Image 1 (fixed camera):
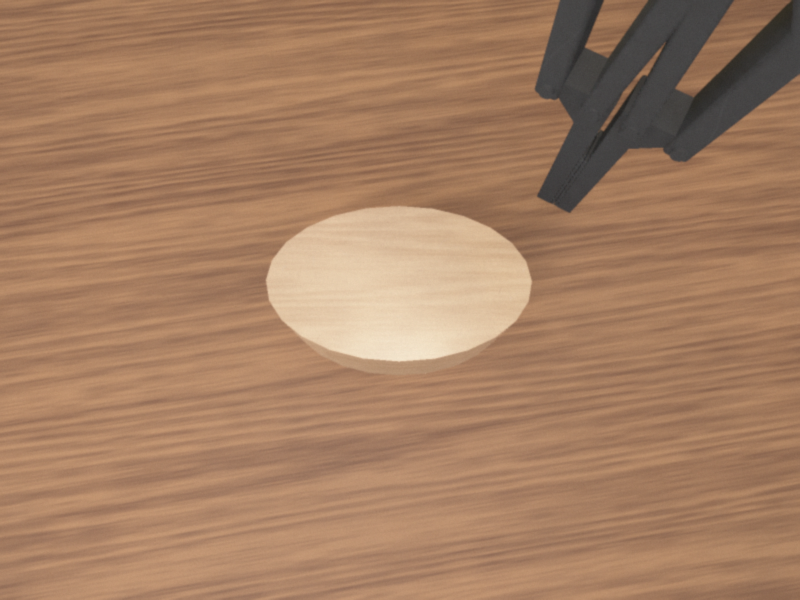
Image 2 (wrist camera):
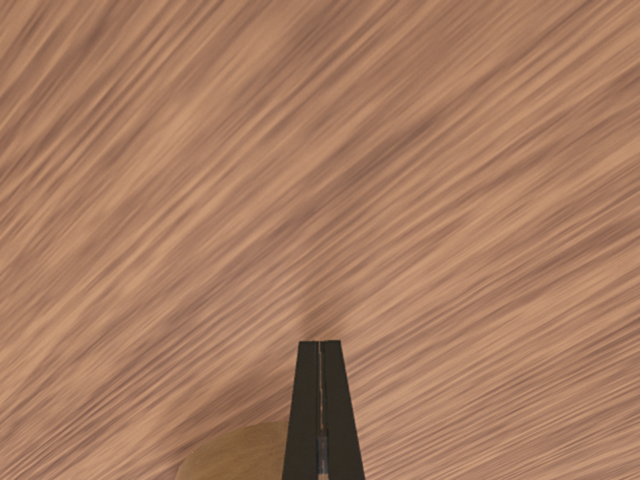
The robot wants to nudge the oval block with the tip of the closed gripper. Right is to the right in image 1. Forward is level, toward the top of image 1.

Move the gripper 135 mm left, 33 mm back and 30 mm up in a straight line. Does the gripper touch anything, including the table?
Yes.
